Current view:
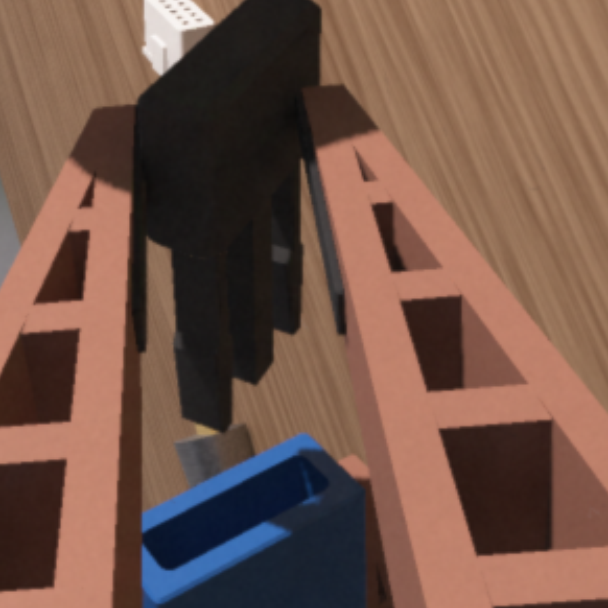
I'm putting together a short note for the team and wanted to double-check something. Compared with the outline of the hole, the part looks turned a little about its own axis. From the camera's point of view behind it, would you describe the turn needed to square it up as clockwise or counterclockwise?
Clockwise
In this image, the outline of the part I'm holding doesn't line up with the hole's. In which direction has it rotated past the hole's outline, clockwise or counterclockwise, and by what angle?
Counterclockwise, 28.9°.
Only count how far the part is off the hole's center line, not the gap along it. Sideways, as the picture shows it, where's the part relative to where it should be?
Too far right
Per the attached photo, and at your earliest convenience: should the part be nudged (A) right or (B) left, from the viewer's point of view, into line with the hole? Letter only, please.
B
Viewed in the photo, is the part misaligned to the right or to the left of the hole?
Right
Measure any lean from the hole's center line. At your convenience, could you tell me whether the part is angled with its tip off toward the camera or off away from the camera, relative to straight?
Away
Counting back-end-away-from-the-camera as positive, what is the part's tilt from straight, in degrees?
-2.8 degrees
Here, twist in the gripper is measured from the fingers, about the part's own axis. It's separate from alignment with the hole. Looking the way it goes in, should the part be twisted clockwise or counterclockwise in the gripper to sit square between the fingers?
It should be twisted counterclockwise in the gripper.
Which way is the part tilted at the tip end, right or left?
Left
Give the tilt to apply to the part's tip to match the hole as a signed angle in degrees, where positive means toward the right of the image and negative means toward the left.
+1.5°
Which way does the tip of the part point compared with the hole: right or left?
Left
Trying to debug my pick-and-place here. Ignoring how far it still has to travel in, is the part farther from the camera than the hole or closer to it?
Farther
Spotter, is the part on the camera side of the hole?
No
